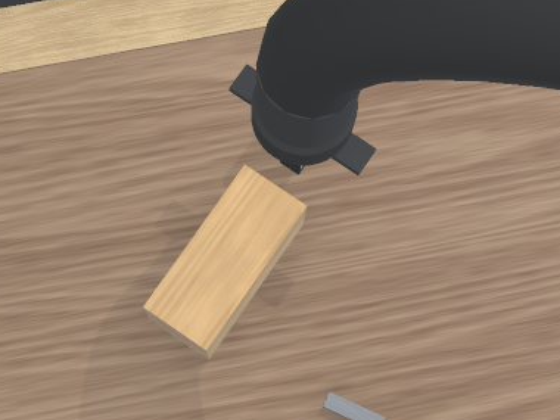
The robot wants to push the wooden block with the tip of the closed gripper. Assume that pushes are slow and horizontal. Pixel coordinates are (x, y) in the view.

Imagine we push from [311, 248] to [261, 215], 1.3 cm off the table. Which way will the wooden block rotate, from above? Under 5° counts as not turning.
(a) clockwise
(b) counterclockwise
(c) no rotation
b
